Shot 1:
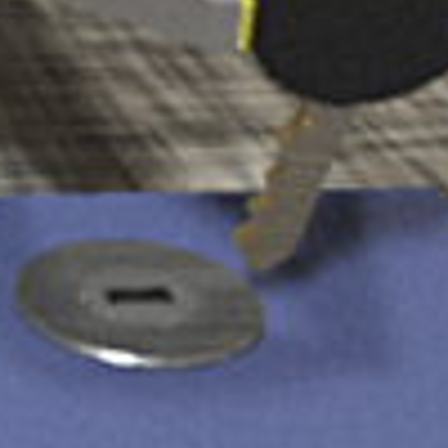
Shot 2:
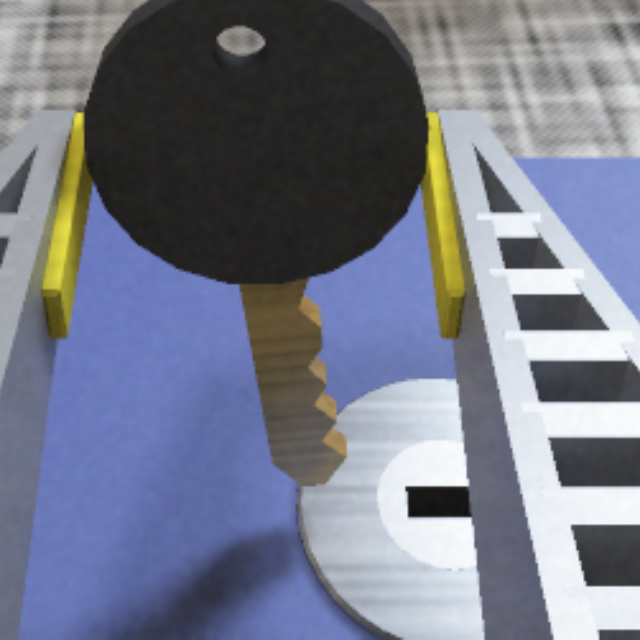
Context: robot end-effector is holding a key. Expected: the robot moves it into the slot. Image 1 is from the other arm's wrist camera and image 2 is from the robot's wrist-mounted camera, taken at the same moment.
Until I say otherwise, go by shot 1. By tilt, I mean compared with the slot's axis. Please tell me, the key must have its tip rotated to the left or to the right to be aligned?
To the right.
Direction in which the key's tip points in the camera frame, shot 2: [0.14, 0.89, 0.43]
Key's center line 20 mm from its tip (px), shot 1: [317, 114]
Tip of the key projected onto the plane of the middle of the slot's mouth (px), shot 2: [313, 498]
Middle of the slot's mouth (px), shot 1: [138, 295]
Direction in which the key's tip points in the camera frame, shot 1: [-0.22, 0.80, 0.55]
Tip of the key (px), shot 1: [252, 263]
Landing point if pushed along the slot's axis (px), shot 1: [247, 294]
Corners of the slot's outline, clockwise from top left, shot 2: [405, 486], [484, 486], [489, 518], [408, 518]
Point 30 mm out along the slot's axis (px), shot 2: [482, 283]
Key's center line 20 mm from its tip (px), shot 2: [283, 294]
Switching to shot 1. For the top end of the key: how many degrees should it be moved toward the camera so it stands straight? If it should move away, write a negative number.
-9°
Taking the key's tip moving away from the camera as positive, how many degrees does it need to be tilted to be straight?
-9°
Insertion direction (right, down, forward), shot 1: [-0.05, 0.92, 0.39]
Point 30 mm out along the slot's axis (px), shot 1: [170, 35]
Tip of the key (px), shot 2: [313, 475]
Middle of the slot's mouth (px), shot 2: [447, 502]
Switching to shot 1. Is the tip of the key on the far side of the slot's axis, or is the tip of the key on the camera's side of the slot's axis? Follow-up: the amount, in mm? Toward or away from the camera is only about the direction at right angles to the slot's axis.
4.1 mm to the far side
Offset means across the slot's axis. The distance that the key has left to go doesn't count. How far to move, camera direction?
4.1 mm toward the camera.
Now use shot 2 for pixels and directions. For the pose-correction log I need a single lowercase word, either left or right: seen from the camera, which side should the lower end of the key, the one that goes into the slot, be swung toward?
left
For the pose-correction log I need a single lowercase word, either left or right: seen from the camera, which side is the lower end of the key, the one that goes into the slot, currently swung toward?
right
